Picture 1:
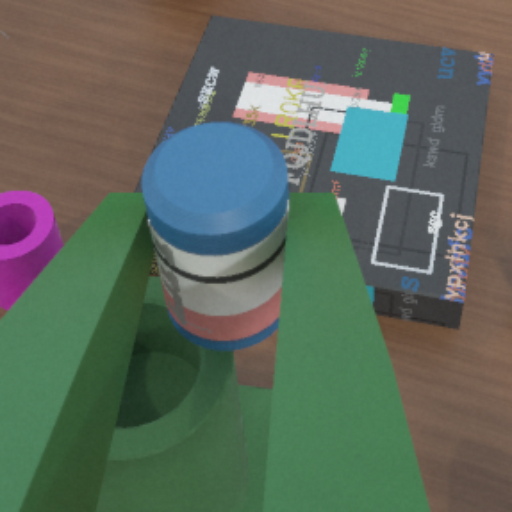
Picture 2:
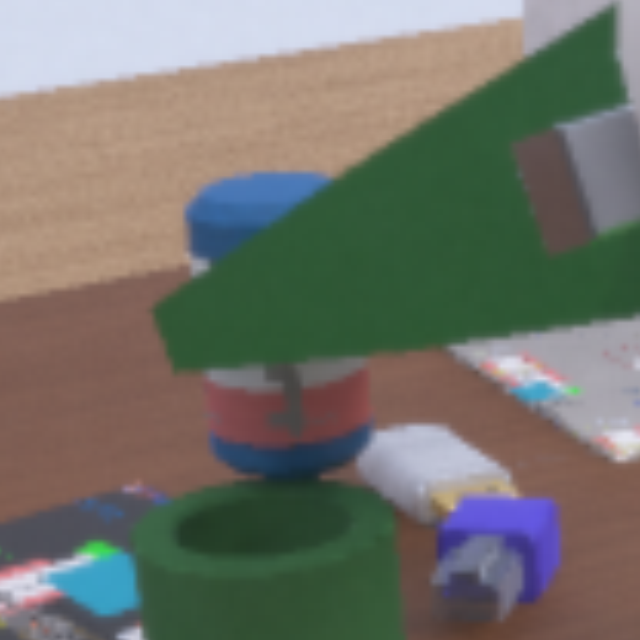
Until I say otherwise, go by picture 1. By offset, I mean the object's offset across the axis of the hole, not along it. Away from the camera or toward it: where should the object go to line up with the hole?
Toward it
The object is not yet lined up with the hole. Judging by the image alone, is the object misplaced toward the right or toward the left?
Toward the right
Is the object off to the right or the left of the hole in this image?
The right
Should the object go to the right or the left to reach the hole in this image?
The left
